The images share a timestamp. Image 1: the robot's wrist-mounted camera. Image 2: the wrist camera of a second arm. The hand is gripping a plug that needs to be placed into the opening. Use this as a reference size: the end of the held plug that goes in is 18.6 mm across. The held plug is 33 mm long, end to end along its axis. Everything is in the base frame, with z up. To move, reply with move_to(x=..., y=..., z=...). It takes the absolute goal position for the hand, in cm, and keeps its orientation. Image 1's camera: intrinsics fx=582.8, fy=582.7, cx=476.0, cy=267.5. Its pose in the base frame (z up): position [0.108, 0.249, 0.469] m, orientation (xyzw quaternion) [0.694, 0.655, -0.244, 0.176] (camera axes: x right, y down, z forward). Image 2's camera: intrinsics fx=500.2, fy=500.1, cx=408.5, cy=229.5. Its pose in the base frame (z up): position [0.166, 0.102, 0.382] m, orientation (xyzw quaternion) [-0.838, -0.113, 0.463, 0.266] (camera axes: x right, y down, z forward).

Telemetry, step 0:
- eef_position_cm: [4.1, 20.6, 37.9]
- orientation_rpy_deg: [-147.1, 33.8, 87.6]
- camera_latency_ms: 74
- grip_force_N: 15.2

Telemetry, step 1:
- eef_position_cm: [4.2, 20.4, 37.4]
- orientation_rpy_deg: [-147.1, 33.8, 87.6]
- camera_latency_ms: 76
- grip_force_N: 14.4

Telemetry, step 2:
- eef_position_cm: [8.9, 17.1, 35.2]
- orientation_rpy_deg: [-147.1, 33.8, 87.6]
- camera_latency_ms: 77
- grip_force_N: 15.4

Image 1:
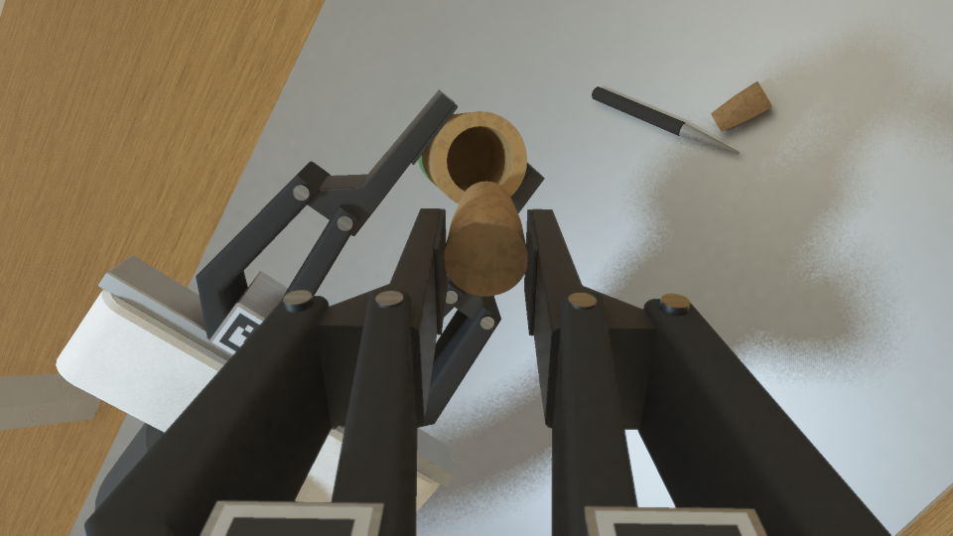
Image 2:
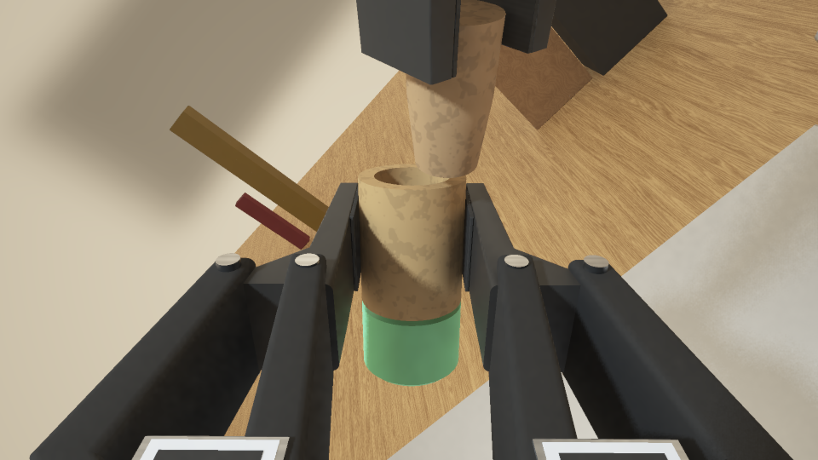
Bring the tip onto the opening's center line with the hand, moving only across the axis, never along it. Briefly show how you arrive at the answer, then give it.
Now at [8.9, 17.1, 35.2]
Move by [-1.1, 0.2, 0.4]
x: 8.9 - 1.1 = 7.8
y: 17.1 + 0.2 = 17.3
z: 35.2 + 0.4 = 35.6
=> move_to(x=7.8, y=17.3, z=35.6)
